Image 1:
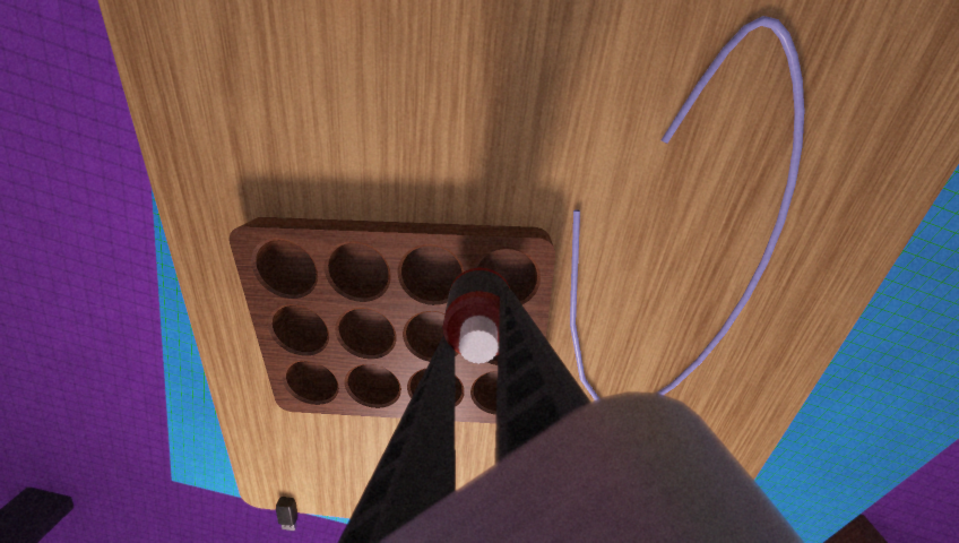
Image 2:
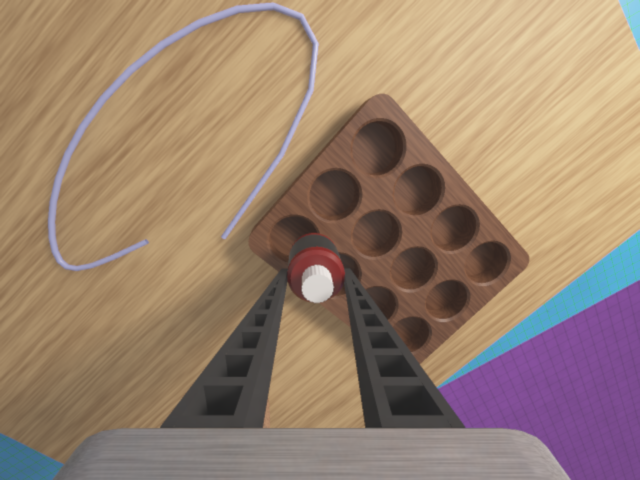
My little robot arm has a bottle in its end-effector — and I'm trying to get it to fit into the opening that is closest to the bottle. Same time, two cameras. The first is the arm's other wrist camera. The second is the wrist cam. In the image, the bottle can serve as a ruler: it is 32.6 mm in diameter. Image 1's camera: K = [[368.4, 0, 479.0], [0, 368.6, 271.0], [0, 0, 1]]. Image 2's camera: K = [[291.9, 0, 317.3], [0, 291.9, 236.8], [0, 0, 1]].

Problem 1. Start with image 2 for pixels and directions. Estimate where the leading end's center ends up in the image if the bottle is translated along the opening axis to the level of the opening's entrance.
[312, 249]
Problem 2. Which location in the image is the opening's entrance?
[294, 240]
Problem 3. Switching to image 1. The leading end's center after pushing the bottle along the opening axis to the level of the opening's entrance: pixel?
[481, 283]
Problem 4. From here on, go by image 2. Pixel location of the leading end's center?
[313, 255]
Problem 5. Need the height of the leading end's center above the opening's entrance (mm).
12
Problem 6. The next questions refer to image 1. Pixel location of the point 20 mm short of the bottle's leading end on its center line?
[479, 313]
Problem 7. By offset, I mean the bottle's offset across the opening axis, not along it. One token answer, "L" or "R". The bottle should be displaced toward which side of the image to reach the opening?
R
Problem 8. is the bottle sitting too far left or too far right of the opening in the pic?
too far left
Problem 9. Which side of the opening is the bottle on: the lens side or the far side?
the far side
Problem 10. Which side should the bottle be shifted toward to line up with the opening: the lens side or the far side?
the lens side
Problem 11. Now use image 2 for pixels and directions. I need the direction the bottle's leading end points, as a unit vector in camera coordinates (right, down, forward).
[-0.06, -0.30, 0.95]
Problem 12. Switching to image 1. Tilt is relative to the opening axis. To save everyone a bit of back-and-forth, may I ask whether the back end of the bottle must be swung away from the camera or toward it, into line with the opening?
Away
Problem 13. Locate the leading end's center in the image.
[480, 294]
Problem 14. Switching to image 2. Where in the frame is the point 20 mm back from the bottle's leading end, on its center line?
[315, 267]
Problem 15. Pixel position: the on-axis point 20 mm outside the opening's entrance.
[294, 250]
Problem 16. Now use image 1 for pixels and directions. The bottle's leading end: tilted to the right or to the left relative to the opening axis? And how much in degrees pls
2° left
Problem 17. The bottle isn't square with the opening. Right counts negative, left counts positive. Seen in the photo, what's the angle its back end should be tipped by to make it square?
2°
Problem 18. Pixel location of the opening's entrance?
[506, 279]
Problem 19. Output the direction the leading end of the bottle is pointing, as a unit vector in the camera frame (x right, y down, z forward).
[0.02, -0.40, 0.92]
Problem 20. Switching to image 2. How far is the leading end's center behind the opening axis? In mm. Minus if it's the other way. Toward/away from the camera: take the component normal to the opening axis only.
9
